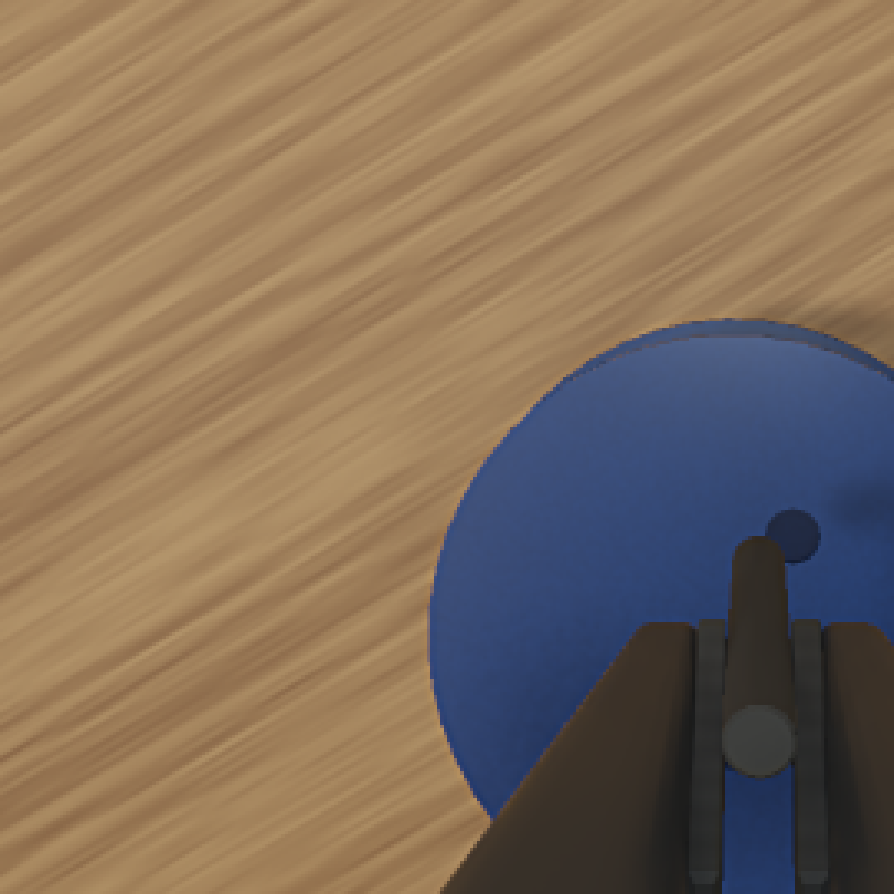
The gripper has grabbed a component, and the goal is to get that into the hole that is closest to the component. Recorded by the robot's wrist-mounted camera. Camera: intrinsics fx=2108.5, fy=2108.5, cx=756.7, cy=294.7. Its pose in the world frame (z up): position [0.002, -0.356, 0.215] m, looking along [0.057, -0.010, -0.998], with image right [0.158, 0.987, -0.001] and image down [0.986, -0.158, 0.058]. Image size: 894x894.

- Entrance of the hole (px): [792, 536]
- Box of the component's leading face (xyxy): [732, 535, 784, 587]
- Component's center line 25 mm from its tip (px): [759, 631]
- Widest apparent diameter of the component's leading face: 53 px
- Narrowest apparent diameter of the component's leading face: 52 px
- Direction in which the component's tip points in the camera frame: [0.00, -0.07, 1.00]
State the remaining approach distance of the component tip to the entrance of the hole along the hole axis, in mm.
Unclear from nearly end-on: roughly 14 to 34 mm. A side view would settle it.
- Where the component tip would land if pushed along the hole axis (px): [758, 519]
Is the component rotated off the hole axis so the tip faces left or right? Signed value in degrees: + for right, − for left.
0
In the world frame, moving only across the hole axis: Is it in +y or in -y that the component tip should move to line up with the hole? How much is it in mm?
2.8 mm +y
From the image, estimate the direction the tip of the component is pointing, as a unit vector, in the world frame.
[-0.01, 0.00, -1.00]
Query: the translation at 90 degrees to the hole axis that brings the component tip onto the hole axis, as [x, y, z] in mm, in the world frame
[2.1, 2.8, 0.0]
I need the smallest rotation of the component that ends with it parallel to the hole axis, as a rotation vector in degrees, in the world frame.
[0, -1, 0]
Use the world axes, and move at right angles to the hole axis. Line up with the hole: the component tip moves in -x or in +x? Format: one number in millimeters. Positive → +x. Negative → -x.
2.1
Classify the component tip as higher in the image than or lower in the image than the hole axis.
Higher
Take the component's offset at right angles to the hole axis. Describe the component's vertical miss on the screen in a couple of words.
Too far up
